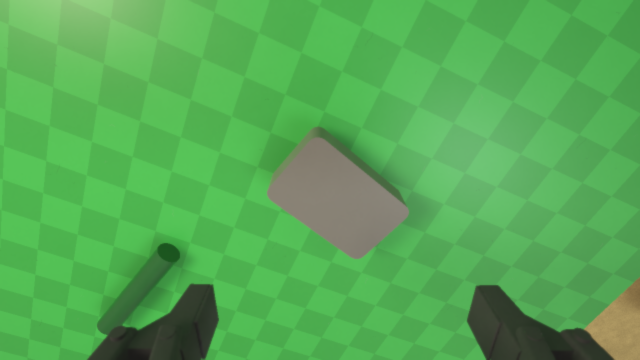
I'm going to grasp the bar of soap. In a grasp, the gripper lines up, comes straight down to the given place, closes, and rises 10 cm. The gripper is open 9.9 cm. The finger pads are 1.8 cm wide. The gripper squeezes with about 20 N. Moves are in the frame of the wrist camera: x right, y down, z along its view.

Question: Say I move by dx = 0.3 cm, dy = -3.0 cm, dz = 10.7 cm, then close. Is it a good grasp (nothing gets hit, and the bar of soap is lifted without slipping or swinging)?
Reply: Yes.
